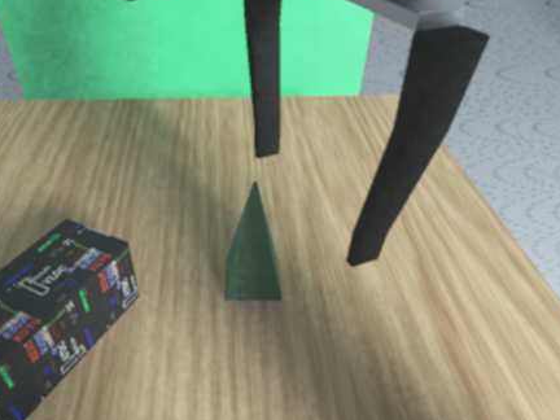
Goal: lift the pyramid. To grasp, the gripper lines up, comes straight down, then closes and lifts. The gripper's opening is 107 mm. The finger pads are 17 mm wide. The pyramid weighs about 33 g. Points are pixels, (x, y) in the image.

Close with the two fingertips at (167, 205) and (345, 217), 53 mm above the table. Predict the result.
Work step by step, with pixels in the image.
Way in: clear.
The fingers overlap it by 24 mm from their tips.
Width at the pads: 13 mm
Once gripped, the pads press on it about 15° from head-on.
Weight: about 33 g
Center of mass: (253, 257), 2 mm horizontally from the middle of where it's gripped
The pads can hold that.
Answer: It's held firmly, and lifts cleanly.
